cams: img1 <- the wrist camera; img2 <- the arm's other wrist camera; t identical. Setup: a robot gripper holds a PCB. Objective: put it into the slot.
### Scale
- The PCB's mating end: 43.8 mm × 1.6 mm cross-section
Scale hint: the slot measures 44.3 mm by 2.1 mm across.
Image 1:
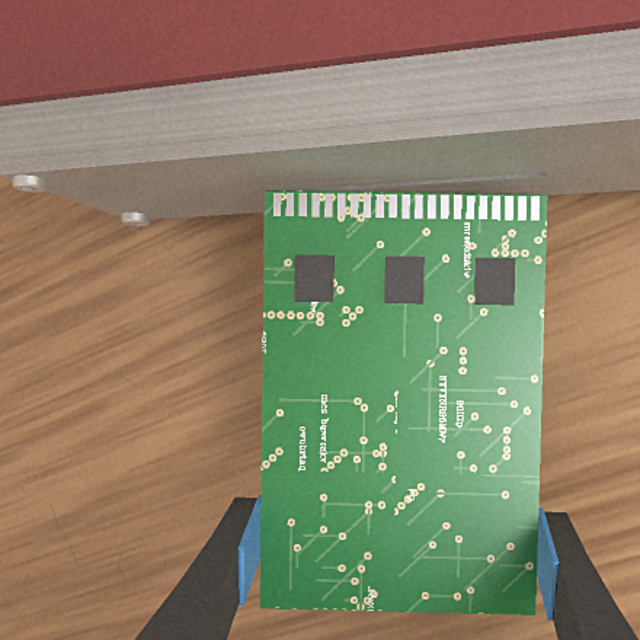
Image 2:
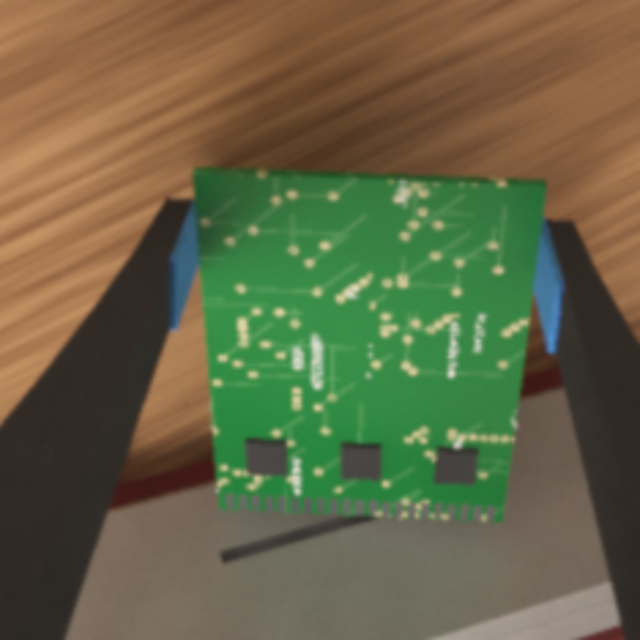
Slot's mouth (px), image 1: (406, 183)
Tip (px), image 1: (405, 193)
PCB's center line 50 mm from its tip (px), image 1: (399, 511)
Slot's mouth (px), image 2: (359, 517)
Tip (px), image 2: (360, 512)
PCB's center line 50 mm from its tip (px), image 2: (366, 272)
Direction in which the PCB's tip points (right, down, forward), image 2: [-0.01, 0.82, 0.57]
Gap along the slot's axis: 1 mm
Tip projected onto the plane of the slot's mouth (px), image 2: (360, 517)
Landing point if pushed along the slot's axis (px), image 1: (405, 183)

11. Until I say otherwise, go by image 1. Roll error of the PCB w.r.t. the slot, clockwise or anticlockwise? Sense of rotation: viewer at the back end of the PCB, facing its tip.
Clockwise

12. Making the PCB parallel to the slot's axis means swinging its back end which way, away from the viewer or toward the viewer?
Toward

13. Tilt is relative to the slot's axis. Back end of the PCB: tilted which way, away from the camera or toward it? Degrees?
Away from the camera, 3°

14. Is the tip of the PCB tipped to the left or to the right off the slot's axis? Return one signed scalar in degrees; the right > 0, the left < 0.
-1

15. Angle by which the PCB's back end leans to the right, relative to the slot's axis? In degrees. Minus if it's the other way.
1
